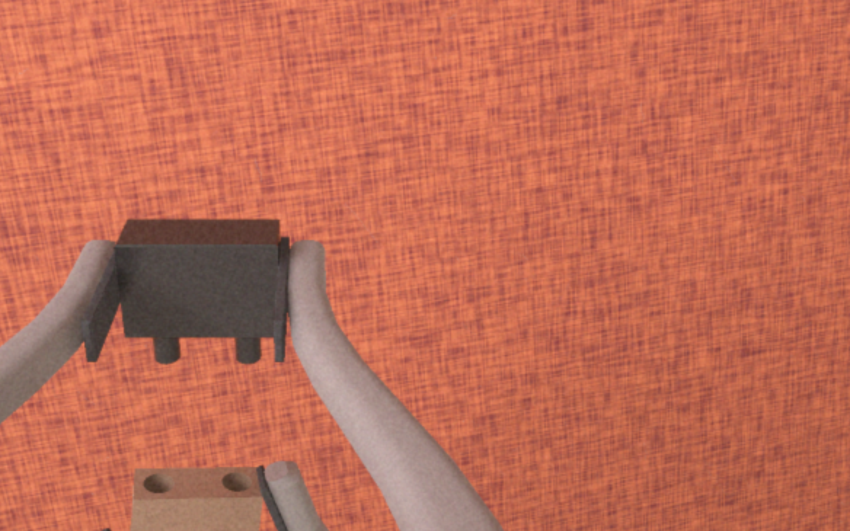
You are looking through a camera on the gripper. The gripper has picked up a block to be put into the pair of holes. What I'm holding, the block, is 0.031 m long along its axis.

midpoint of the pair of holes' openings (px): (198, 482)
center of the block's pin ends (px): (208, 358)
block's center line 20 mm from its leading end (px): (202, 279)
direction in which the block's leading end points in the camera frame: [-0.01, 0.91, 0.42]
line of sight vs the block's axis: 53 degrees
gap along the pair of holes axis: 0.0307 m
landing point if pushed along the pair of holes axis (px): (196, 479)

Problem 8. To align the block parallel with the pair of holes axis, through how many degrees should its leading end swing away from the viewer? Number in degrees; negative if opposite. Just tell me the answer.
-8

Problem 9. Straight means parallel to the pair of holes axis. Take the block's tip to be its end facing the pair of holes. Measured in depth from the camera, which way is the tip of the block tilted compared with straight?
Away from the camera

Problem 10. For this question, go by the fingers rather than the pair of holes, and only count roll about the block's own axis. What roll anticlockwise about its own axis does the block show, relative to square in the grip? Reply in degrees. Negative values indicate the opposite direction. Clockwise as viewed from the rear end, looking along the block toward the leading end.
0

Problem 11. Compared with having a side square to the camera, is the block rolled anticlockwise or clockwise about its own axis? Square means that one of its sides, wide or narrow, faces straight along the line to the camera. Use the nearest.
clockwise

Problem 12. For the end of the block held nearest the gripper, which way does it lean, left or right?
left

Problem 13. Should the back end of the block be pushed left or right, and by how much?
Right, 8°

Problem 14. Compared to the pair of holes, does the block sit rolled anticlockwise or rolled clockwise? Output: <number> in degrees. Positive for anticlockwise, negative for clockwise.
-10

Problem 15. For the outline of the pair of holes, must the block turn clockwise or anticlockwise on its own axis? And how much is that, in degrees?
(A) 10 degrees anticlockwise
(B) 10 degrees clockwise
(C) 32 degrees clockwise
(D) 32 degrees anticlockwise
A

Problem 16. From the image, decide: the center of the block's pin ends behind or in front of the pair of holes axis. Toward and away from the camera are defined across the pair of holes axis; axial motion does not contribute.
behind

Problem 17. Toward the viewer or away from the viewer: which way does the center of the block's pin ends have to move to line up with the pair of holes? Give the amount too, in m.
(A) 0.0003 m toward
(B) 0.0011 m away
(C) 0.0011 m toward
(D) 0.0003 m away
C
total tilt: 11 degrees
